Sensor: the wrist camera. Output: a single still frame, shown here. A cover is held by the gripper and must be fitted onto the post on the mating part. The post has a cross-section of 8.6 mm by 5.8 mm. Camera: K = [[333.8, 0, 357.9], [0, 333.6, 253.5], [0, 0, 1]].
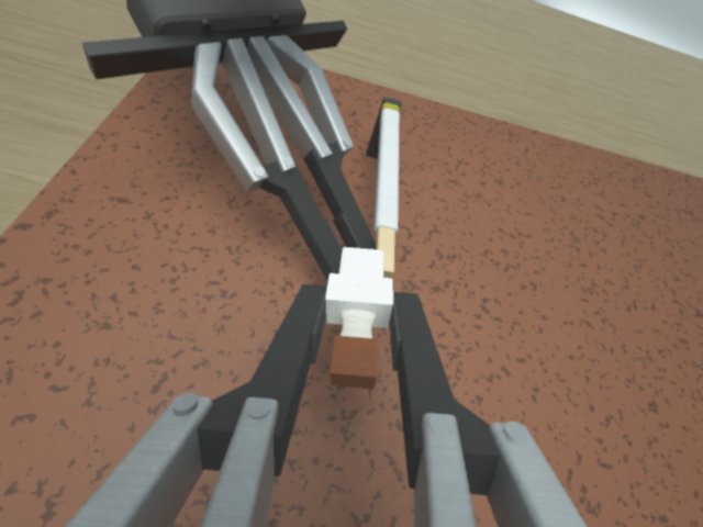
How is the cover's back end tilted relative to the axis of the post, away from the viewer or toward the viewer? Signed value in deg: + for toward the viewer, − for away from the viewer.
10

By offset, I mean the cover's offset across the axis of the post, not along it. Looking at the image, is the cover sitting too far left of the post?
Yes

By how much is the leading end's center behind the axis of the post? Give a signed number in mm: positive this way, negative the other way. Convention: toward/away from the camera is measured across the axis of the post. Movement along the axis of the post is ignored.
-13

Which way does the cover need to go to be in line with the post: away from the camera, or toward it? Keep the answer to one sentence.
It needs to go away from the camera.

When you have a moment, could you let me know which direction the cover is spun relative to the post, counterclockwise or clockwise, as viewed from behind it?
Counterclockwise

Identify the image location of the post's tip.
(384, 273)

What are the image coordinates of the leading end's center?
(362, 260)

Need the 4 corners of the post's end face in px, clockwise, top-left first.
(376, 269), (394, 272), (391, 278), (373, 275)

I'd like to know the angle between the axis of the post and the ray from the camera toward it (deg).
59°

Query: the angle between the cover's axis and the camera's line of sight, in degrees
47°

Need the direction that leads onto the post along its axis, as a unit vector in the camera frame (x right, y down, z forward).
[0.08, -0.82, 0.56]

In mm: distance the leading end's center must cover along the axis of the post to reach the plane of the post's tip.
2 mm

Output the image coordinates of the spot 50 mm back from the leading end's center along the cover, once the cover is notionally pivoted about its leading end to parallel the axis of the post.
(352, 381)

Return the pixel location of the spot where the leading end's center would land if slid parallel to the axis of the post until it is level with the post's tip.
(362, 256)
